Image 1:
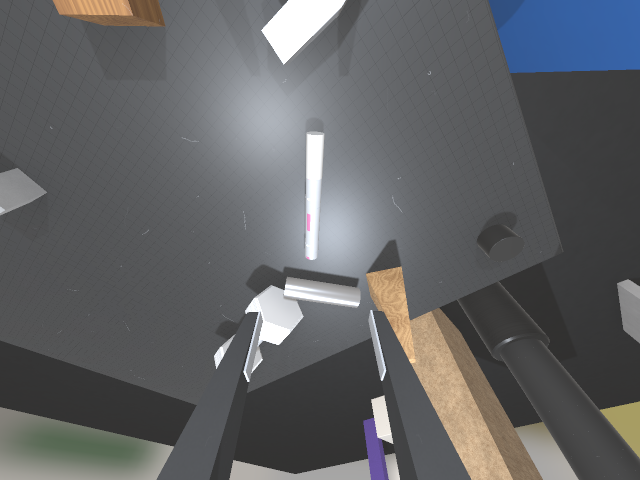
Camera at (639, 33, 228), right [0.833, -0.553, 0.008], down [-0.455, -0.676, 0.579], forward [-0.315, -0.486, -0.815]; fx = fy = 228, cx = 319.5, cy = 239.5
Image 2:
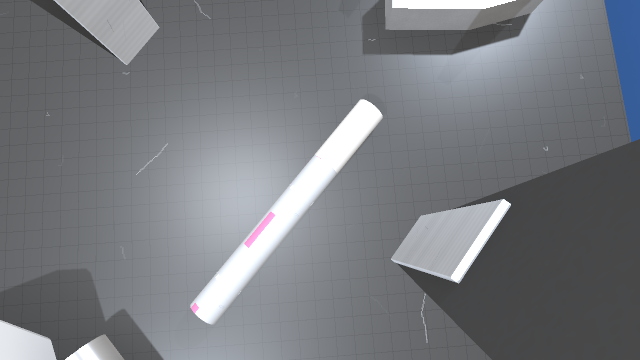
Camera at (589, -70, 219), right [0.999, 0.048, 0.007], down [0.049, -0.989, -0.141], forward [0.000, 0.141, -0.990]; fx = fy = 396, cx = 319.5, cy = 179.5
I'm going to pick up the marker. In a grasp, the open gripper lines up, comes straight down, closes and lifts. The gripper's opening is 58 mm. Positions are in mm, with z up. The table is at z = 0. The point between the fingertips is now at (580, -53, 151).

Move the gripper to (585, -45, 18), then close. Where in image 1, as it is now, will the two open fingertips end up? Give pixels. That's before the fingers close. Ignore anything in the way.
(287, 195) and (345, 195)

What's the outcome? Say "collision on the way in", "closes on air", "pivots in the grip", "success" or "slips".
closes on air

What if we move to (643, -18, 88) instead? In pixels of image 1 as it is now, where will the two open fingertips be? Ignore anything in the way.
(322, 159) and (418, 159)

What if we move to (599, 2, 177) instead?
(168, 273) and (360, 272)

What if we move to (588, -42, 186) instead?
(241, 371) and (393, 369)

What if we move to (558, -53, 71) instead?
(261, 245) and (329, 245)

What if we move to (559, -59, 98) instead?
(260, 270) and (335, 270)

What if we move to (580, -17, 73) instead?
(250, 201) and (328, 201)

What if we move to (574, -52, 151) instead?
(252, 318) and (359, 317)

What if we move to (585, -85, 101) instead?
(307, 280) and (382, 279)
